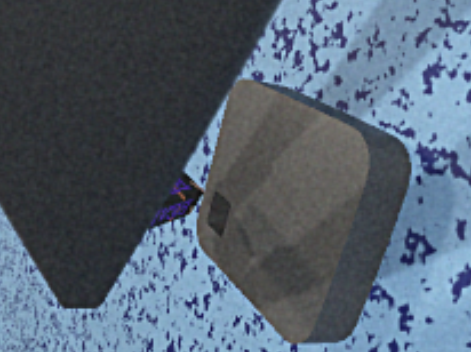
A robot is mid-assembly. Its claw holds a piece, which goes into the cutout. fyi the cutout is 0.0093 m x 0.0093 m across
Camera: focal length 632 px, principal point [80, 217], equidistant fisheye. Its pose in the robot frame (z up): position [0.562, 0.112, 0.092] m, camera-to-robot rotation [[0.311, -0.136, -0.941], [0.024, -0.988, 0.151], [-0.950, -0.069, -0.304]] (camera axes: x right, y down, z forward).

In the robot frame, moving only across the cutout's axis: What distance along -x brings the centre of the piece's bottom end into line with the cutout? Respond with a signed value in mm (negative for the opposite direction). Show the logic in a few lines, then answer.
Move toward the bottom of the picture ≈ 4.4 mm, along [-0.20, -0.98, 0.00]
Move to the far side ≈ 2.3 mm, along [-0.98, 0.20, 0.00]
x: 4.4 × -0.2 + 2.3 × -0.98 = -3.1 mm
Final answer: 3.1
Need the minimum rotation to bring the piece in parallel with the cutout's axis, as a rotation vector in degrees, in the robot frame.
[-20, -25, 0]
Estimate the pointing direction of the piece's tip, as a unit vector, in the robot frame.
[-0.42, 0.33, -0.85]
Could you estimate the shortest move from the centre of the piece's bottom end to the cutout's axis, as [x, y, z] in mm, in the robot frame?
[-3.1, -3.9, 0.0]
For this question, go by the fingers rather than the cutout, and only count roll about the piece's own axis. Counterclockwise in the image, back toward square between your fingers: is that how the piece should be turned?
No
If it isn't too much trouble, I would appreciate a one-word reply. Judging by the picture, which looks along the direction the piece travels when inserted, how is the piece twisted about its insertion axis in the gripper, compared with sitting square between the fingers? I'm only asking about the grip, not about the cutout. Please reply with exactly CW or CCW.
CCW
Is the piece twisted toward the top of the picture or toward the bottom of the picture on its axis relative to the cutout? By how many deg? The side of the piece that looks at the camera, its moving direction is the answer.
Can't tell exactly from this view: probably between 11° down and 43° down. I'd look again from closer, or from another side.
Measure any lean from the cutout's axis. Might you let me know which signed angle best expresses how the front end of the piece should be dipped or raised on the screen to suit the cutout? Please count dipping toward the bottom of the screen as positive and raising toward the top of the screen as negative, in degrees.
+14°
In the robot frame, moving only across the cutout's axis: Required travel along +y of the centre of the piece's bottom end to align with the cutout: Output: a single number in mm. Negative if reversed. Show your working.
Move toward the bottom of the picture ≈ 4.4 mm, along [-0.20, -0.98, 0.00]
Move to the far side ≈ 2.3 mm, along [-0.98, 0.20, 0.00]
y: 4.4 × -0.98 + 2.3 × 0.2 = -3.9 mm
Final answer: -3.9
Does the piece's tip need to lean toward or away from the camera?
It needs to lean toward the camera.
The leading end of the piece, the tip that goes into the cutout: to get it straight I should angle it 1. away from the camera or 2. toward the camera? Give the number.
2
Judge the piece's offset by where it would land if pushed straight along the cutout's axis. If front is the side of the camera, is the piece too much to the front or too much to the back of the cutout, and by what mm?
Too much to the front, 2.3 mm.
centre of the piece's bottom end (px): [185, 192]
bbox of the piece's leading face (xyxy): [166, 168, 205, 216]
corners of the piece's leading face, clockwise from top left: [181, 168], [205, 190], [189, 216], [166, 194]
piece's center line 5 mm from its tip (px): [173, 196]
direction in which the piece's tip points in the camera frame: [0.68, -0.21, 0.70]
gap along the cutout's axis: 10.9 mm
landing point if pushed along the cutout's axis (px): [224, 196]
